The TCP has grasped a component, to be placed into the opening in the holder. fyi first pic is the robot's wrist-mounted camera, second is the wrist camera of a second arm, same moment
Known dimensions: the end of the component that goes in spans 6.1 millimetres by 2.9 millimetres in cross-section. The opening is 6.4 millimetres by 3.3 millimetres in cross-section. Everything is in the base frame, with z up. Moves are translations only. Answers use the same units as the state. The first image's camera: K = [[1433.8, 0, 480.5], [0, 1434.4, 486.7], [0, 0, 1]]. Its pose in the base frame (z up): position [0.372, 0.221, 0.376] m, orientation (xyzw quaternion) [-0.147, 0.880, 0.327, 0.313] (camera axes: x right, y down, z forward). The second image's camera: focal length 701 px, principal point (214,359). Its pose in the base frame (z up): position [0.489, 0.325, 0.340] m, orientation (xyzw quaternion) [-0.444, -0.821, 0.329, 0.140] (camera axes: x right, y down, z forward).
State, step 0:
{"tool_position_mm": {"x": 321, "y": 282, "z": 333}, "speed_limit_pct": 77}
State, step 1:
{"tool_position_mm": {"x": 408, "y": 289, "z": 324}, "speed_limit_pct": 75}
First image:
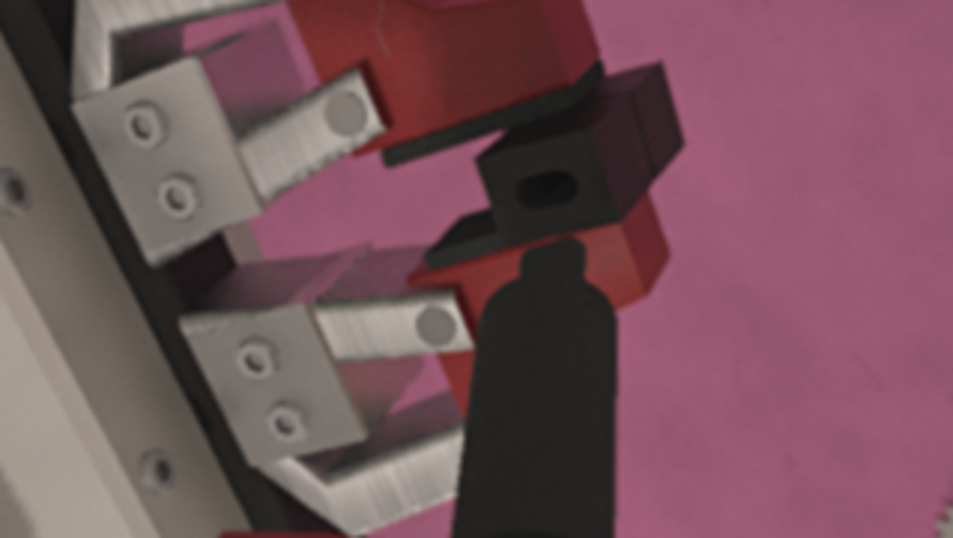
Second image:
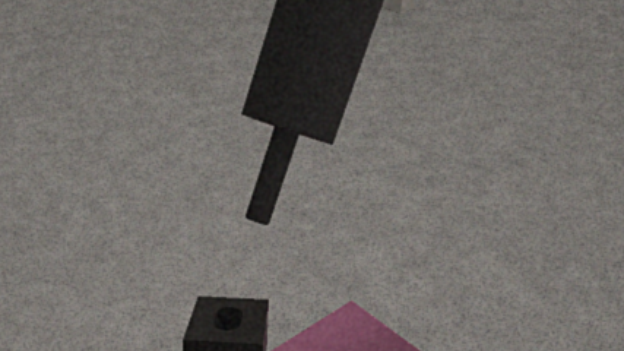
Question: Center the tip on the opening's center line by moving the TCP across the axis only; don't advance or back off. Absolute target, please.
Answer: {"x": 413, "y": 288, "z": 325}

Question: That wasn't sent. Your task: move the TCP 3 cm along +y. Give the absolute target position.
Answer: {"x": 408, "y": 319, "z": 324}

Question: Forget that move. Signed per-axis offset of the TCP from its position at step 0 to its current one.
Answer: {"x": 87, "y": 7, "z": -9}
